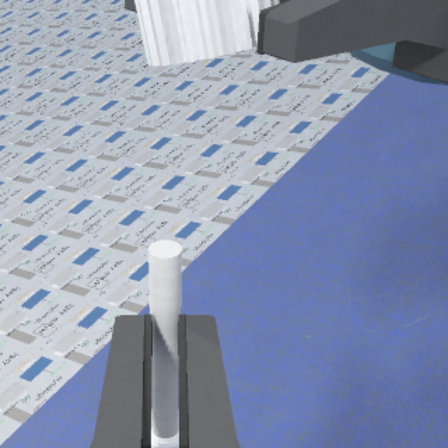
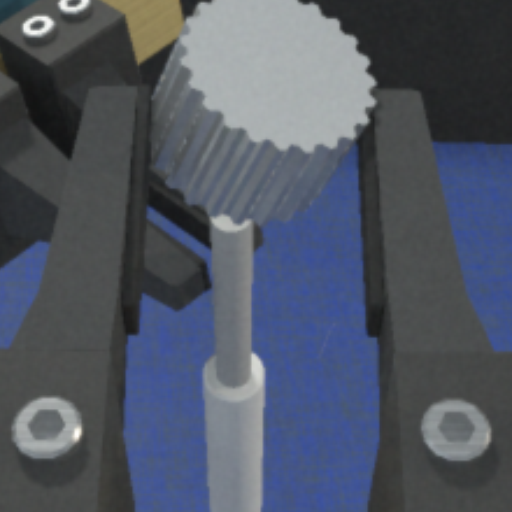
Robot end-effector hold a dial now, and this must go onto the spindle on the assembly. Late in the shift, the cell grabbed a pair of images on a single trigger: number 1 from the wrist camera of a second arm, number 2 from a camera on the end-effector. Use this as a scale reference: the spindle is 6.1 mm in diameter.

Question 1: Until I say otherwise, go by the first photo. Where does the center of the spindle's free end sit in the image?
(165, 248)
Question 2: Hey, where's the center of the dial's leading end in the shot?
(215, 49)
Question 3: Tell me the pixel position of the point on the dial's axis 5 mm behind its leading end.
(209, 17)
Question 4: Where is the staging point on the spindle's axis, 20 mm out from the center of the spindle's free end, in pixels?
(165, 147)
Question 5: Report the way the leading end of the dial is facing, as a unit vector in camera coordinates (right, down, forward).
[0.21, 0.88, 0.43]
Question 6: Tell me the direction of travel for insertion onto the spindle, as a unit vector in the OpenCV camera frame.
[0.00, 0.76, 0.64]
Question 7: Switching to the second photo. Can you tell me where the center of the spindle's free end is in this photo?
(231, 214)
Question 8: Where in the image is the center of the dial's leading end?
(237, 144)
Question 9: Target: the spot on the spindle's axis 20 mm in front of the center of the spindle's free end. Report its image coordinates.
(230, 126)
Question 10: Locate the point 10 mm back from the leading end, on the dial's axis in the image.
(265, 94)
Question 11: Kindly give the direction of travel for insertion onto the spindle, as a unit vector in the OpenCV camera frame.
[-0.02, 0.60, 0.80]
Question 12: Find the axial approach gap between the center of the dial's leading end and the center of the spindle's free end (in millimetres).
32.6
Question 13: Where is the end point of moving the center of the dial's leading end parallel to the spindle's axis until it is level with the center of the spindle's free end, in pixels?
(238, 291)
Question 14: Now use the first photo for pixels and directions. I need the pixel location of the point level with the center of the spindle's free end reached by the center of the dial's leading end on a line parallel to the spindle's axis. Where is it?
(208, 220)
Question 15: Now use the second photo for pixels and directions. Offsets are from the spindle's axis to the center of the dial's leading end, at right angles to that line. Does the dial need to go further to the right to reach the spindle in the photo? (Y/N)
N
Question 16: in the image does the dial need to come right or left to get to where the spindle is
left
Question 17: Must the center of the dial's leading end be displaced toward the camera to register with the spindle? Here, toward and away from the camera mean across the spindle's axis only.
no
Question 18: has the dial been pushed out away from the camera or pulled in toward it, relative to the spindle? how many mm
pulled in toward the camera, 13.2 mm
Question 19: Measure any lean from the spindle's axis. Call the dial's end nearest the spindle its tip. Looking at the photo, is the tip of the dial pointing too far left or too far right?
It's pointing too far left.
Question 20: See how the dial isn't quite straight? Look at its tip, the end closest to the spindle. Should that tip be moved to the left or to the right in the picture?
Right
